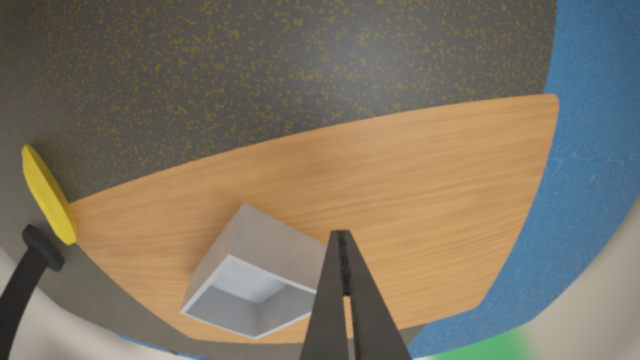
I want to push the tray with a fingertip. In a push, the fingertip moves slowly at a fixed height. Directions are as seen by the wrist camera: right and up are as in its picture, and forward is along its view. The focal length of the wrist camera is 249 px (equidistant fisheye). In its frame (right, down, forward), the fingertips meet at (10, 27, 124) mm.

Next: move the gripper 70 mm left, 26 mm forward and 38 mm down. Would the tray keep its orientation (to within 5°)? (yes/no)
no

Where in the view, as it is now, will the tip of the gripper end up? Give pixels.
(229, 277)

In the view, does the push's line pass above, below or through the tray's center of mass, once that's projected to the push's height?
Above it
